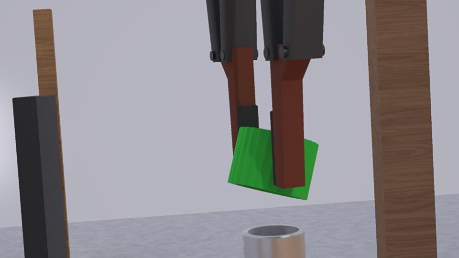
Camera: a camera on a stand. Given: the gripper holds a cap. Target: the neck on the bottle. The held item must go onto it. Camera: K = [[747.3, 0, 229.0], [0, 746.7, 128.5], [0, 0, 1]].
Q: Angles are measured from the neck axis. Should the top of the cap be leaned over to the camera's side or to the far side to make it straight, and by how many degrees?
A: To the camera's side, 11 degrees.

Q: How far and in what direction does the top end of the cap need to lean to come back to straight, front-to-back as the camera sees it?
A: 11° toward the camera

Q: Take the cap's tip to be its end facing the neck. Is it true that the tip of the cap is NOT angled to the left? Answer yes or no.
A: no

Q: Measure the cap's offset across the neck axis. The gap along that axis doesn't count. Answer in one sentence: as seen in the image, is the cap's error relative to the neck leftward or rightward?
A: Its error is leftward.
